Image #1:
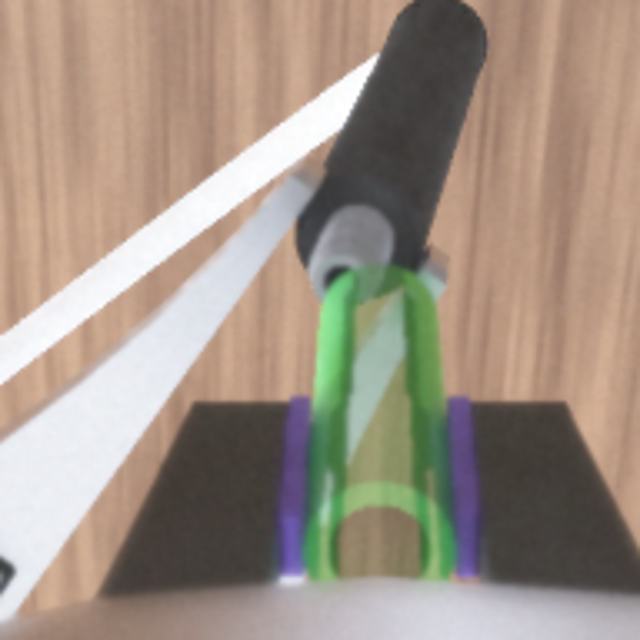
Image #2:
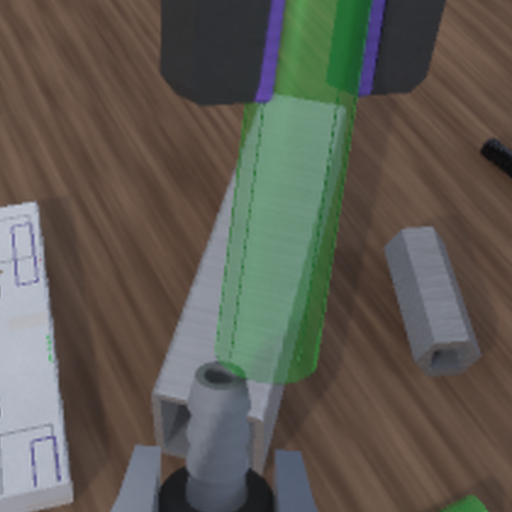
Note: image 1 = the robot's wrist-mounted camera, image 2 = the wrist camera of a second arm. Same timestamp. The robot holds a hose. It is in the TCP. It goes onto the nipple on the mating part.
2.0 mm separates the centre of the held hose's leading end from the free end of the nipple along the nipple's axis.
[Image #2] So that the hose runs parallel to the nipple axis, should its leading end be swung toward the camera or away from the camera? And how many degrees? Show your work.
Leading end at [265, 358]
30 mm back along its center line: [308, 43]
If it were straight, that would be at [279, 45]
The difference has a component of 4.9 px away from the camera
At about 2.9 px/mm, that's 4.9 / 2.9 = 1.7 mm
Its back end leans asin(1.7 / 30) = 3° that way, so its leading end points toward the camera
Answer: Away, 3°

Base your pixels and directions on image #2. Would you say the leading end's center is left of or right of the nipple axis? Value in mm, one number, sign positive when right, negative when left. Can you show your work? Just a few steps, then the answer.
Leading end at [265, 358], nipple at [220, 375]
Gap along the axis ≈ 2.0 mm
Pushed straight on, it lands at [264, 377]
Its miss has a component of 44.1 px right
Scale that way ≈ 10.7 px/mm
Offset = 44.1 / 10.7 = 4.1 mm
Answer: 4.1

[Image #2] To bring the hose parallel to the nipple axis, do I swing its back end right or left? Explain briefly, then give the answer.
Leading end at [265, 358]
30 mm back along its center line: [308, 43]
If it were straight, that would be at [279, 45]
The difference has a component of 30.0 px right
At about 11.72 px/mm, that's 30.0 / 11.72 = 2.6 mm
Its back end leans asin(2.6 / 30) = 5° that way, so its leading end points left
Answer: Left
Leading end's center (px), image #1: [379, 319]
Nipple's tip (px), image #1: [341, 282]
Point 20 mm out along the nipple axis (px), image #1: [309, 359]
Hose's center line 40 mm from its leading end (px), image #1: [379, 505]
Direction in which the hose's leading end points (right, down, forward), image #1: [0.00, -0.37, 0.93]
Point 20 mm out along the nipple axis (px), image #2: [226, 175]
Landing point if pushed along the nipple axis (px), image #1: [382, 312]
